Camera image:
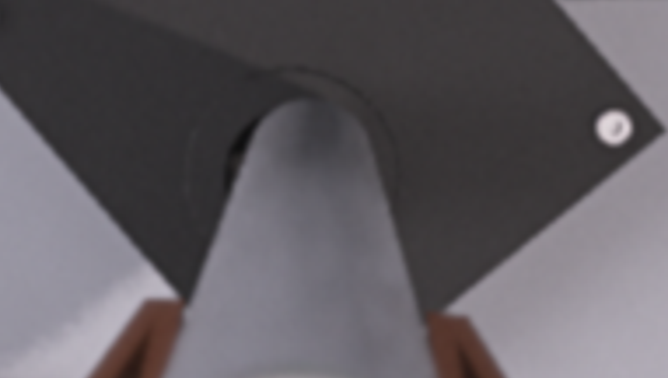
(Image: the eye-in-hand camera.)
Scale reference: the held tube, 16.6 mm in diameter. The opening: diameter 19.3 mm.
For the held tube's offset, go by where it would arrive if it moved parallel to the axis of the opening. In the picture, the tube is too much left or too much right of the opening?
Too much right

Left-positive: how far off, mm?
-2.7 mm

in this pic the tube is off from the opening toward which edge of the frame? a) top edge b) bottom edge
a
